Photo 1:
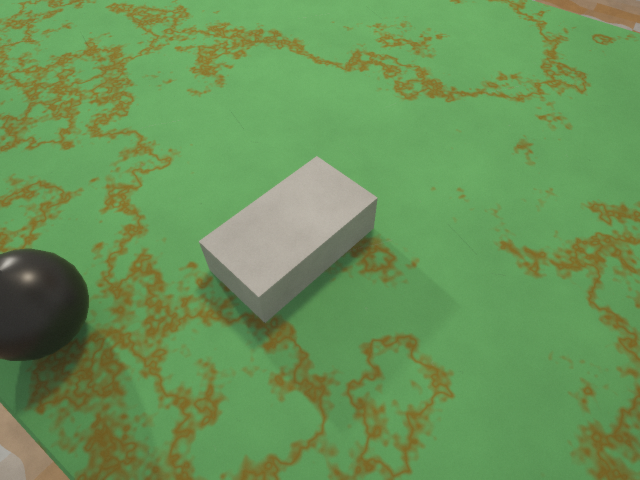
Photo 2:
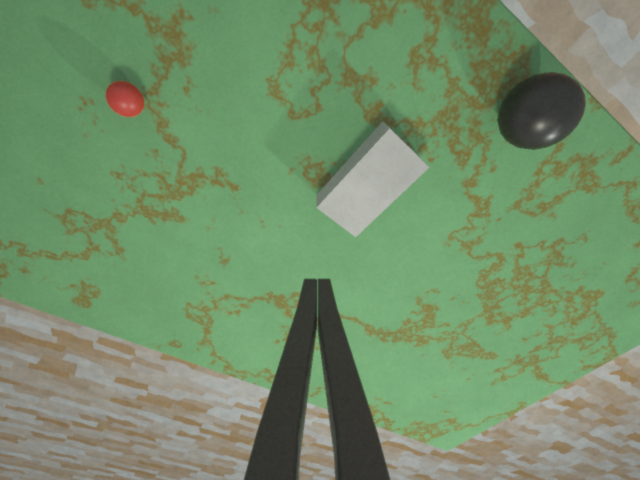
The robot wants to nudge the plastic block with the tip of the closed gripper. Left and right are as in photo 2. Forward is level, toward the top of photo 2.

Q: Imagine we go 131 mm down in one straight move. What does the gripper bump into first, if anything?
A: Nothing
